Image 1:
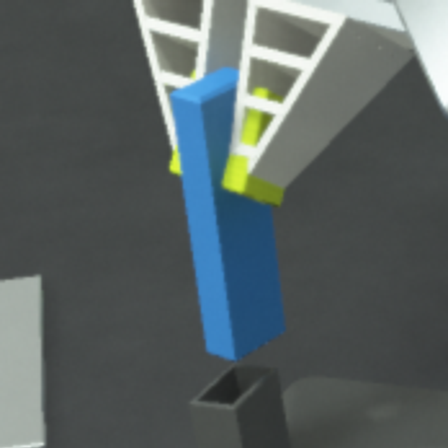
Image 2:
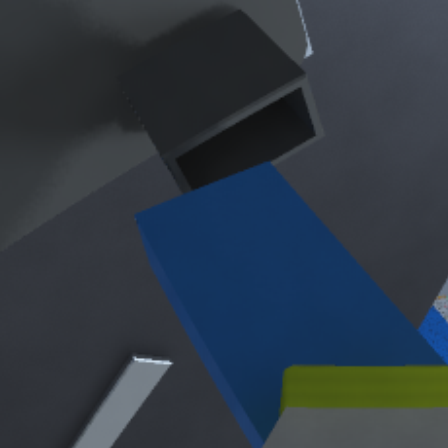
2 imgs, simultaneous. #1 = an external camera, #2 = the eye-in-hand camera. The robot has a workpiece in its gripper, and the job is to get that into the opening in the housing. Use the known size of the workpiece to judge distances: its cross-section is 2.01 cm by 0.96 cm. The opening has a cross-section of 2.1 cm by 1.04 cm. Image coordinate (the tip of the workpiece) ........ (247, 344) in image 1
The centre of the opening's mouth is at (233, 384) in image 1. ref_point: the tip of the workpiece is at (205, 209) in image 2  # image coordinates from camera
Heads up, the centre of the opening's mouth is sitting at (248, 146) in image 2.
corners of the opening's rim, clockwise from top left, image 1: (196, 400), (234, 365), (269, 369), (232, 405)
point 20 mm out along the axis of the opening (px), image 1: (219, 310)
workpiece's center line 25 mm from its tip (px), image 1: (235, 251)
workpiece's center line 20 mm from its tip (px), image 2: (269, 301)
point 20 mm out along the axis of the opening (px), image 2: (314, 231)
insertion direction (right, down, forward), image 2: [-0.54, -0.63, 0.56]
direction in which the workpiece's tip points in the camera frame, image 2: [-0.54, -0.58, 0.61]
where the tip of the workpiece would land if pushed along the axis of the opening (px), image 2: (189, 182)
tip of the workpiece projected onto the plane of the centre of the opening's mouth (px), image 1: (251, 367)
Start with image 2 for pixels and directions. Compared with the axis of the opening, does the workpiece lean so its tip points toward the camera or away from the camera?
away
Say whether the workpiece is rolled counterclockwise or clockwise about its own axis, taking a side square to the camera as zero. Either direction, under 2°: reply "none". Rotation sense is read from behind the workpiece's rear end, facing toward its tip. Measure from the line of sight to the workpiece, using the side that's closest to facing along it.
clockwise
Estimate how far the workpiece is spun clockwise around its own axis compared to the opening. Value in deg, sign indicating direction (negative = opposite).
+13
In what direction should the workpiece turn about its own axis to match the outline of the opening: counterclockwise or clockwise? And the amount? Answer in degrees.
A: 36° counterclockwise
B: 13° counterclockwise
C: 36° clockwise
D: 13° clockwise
B
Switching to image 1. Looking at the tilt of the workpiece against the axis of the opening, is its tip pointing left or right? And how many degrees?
left, 3°
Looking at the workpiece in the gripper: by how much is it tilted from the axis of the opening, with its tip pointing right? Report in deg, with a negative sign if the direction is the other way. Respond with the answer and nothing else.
-3
